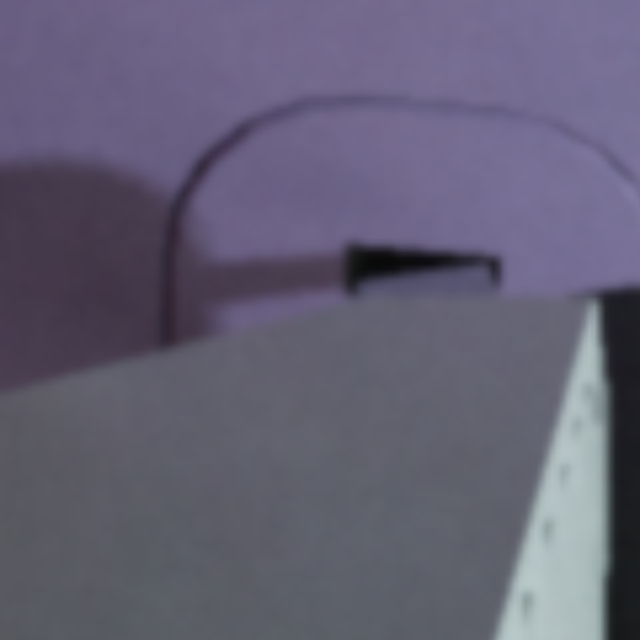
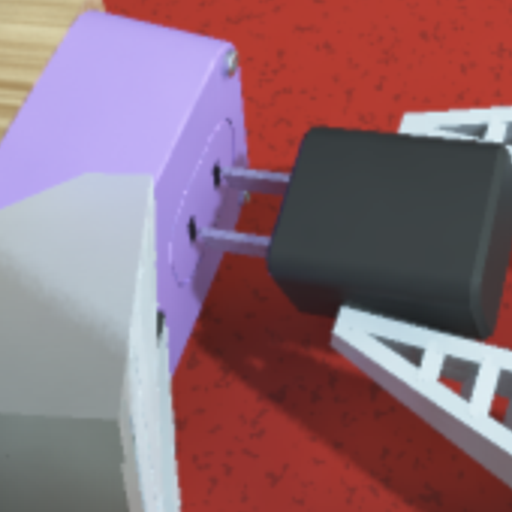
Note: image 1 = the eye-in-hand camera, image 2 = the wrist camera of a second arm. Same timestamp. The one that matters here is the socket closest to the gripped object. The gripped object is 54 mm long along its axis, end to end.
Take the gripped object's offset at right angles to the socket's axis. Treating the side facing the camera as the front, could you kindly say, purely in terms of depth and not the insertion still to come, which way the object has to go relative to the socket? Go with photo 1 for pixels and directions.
Toward the back
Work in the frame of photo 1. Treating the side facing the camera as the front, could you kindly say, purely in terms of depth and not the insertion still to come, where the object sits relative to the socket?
In front of it
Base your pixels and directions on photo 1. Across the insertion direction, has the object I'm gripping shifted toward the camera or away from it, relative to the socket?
It has shifted toward the camera.
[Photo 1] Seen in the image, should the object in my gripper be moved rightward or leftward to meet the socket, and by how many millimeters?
Leftward, 1.0 mm
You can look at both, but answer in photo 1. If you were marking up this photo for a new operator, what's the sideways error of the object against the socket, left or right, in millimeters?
Right, 1.0 mm
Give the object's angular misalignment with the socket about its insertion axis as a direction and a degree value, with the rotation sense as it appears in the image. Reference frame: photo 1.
anticlockwise 8 deg
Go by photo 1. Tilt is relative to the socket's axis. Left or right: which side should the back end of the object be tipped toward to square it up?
Left
